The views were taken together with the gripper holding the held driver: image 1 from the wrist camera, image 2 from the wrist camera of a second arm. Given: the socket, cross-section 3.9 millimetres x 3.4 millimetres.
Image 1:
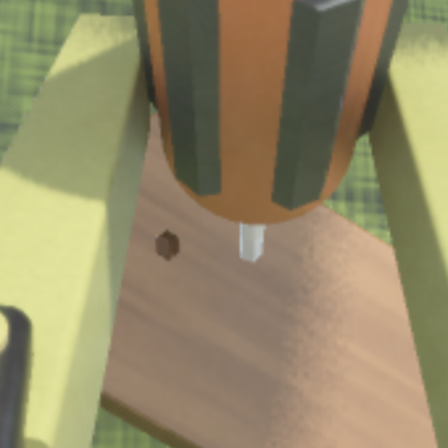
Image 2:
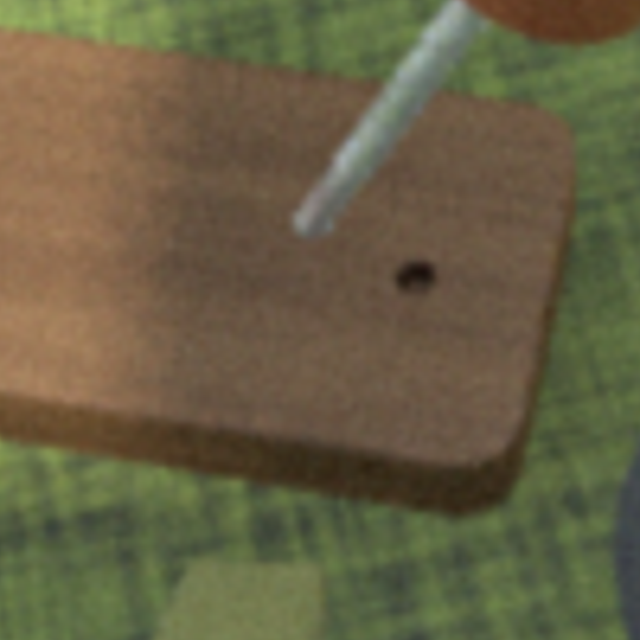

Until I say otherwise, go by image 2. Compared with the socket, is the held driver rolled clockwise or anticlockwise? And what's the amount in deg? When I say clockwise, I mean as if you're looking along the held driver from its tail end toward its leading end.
Unclear from this view: probably between 5° clockwise and 24° anticlockwise. I'd look again from closer, or from another side.
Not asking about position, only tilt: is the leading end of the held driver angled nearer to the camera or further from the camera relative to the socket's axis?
Further
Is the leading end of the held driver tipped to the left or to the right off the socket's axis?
Left
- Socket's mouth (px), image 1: (167,245)
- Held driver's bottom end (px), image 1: (250,250)
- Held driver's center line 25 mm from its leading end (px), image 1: (254,189)
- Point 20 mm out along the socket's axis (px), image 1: (225,225)
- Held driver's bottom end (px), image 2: (310,224)
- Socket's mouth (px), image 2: (416,277)
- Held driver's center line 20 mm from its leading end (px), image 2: (399,104)
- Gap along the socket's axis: 9.7 mm
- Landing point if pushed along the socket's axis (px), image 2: (321,284)
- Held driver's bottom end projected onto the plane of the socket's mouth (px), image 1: (221,258)
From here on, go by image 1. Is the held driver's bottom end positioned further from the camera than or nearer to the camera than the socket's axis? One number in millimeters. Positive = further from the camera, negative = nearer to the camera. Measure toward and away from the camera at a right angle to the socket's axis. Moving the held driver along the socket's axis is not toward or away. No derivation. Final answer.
7.4
